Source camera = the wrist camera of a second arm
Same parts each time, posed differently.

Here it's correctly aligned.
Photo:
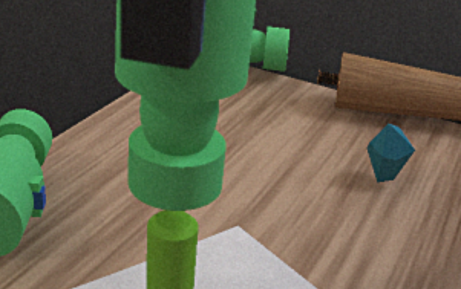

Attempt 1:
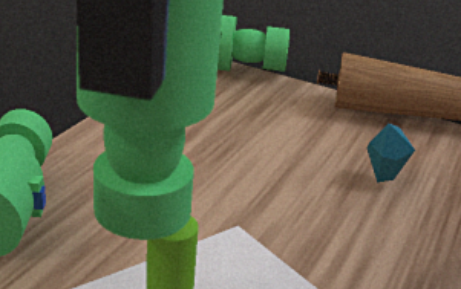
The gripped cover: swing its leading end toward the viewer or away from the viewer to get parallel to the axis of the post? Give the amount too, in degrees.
0 degrees
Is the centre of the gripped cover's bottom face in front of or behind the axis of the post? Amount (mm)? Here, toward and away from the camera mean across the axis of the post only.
8.0 mm in front
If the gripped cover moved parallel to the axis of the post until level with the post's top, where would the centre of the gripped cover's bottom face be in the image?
[141, 236]
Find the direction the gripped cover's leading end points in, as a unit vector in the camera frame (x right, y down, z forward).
[-0.09, 0.91, 0.41]
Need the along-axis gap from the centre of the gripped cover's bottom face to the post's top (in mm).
7.9

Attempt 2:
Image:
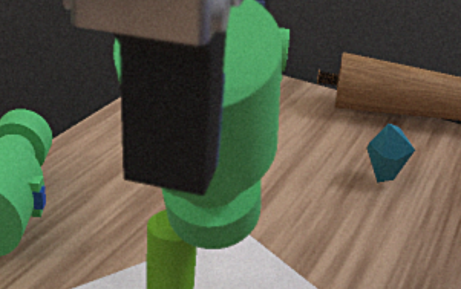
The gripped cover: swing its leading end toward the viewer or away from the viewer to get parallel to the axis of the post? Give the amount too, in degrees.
26 degrees toward
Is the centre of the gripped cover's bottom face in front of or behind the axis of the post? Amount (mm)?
2.2 mm in front
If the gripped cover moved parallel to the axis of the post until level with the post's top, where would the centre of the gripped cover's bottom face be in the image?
[212, 226]
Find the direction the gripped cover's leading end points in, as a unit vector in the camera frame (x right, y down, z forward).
[0.02, 0.63, 0.77]
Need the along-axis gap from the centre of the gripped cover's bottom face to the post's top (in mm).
6.1

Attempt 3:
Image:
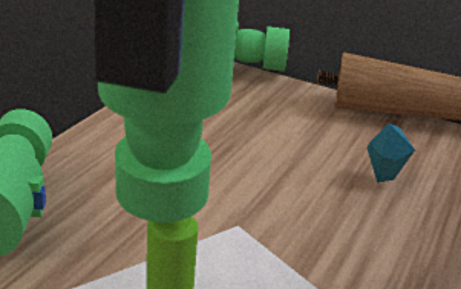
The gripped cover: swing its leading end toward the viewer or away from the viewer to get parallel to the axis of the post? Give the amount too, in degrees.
5 degrees toward
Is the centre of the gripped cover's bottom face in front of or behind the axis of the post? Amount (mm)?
0.8 mm behind
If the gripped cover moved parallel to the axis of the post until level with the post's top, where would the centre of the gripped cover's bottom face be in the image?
[161, 216]
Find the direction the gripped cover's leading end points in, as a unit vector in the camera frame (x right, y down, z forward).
[-0.08, 0.87, 0.49]
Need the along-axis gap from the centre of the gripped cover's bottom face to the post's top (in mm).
7.7

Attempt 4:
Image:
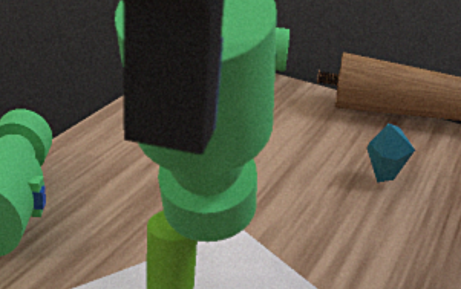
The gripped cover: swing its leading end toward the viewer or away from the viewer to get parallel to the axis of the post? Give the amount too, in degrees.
19 degrees toward
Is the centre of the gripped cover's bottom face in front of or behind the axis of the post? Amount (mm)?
1.6 mm in front
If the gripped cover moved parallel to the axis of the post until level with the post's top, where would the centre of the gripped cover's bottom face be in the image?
[207, 225]
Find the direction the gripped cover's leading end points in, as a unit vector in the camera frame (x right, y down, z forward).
[0.02, 0.72, 0.69]
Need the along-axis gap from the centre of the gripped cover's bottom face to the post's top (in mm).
7.0

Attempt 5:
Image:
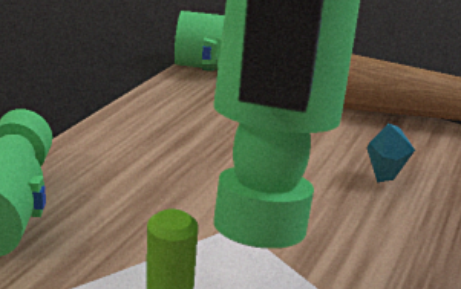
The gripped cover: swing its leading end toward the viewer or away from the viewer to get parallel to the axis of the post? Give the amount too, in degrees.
11 degrees away
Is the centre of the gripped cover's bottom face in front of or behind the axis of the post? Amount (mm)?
3.7 mm in front
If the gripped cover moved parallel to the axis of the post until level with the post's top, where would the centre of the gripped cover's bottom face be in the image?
[258, 235]
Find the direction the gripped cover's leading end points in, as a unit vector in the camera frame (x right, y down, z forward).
[-0.13, 0.97, 0.23]
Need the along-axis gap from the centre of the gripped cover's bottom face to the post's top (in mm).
2.5

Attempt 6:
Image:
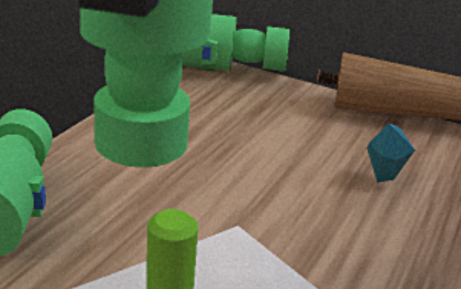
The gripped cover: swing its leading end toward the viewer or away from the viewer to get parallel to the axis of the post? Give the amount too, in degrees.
0 degrees
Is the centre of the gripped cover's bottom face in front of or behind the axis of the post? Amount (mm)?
6.6 mm behind
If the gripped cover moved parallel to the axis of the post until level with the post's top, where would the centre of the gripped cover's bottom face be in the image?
[139, 203]
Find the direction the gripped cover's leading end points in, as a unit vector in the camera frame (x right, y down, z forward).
[-0.09, 0.91, 0.41]
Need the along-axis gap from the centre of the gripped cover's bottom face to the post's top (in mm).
18.8

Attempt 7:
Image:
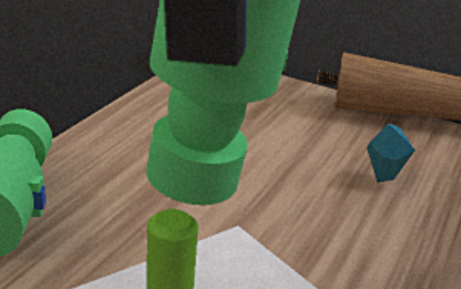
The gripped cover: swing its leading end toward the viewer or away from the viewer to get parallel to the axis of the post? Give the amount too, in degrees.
2 degrees toward
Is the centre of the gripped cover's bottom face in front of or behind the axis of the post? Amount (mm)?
2.9 mm behind
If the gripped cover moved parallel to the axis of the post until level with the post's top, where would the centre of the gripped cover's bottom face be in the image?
[189, 213]
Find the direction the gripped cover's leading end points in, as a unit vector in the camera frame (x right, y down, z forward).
[-0.20, 0.88, 0.43]
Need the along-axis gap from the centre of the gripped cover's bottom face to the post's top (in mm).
11.5
